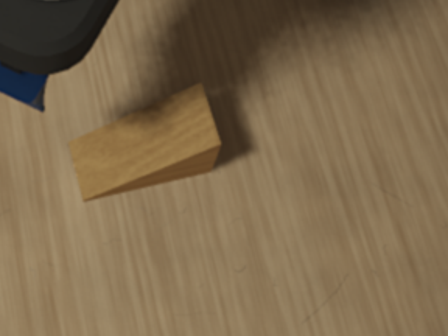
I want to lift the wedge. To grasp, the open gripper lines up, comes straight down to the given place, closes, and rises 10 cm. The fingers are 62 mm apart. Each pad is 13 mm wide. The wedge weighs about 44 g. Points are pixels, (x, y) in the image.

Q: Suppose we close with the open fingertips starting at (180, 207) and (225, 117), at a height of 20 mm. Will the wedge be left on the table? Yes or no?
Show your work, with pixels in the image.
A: Way in: clear.
The fingers overlap it by 25 mm from their tips.
They meet a corner or a slope.
That's too steep for friction to hold.
Answer: Yes
